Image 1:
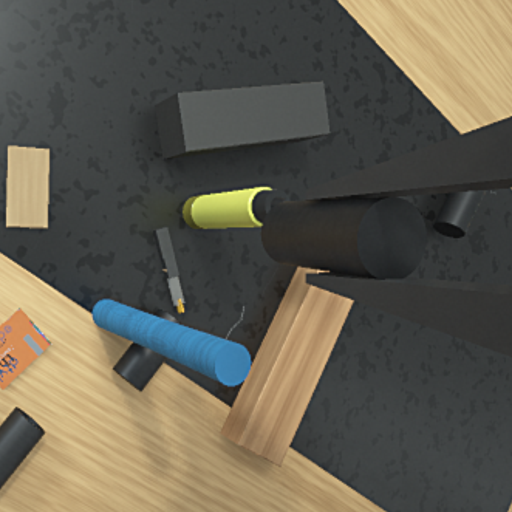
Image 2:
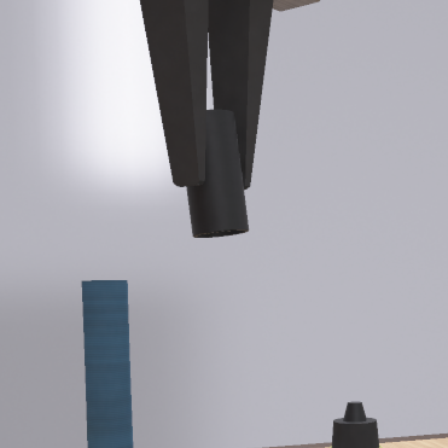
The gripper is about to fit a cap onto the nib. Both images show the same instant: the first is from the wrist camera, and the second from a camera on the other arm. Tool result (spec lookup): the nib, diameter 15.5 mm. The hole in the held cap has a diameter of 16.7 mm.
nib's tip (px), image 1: [287, 204]
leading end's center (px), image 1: [288, 232]
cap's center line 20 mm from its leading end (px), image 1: [334, 235]
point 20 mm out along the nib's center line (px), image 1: [321, 202]
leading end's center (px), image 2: [221, 234]
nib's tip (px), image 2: [354, 402]
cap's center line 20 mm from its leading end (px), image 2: [213, 174]
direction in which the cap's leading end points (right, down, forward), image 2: [0.12, 0.99, 0.04]
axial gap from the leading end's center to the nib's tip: 55.3 mm
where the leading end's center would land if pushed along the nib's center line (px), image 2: [225, 398]
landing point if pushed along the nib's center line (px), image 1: [194, 233]
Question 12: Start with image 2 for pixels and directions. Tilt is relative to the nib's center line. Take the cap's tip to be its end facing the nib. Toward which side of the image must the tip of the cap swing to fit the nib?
Left
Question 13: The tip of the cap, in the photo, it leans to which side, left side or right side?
right
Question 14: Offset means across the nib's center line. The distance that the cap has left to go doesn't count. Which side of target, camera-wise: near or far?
Far.
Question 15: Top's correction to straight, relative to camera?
2° toward the camera.
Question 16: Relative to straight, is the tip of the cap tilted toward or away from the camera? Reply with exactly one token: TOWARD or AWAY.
TOWARD
